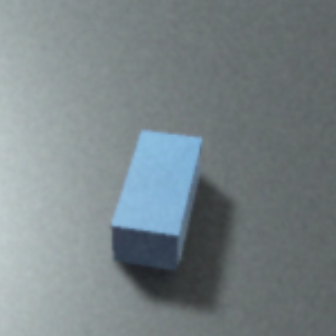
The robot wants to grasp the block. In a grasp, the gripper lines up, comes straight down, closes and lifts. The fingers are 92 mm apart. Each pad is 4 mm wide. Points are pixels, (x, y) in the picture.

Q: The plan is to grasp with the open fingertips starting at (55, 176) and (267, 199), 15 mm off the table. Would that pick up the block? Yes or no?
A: Yes
